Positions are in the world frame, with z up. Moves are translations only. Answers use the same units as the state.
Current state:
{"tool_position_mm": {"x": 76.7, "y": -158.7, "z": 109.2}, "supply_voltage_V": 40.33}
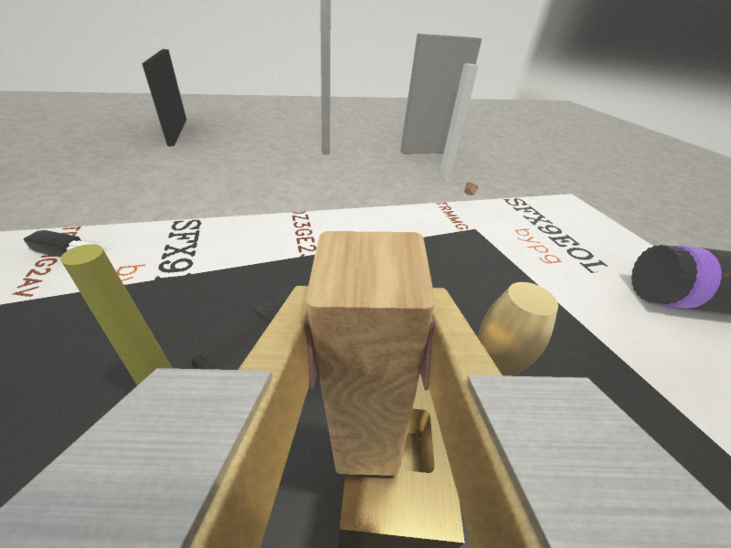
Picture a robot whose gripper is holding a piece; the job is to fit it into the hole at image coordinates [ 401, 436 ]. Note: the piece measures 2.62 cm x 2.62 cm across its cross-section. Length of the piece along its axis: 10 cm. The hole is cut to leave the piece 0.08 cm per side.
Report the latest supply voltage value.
40.33 V
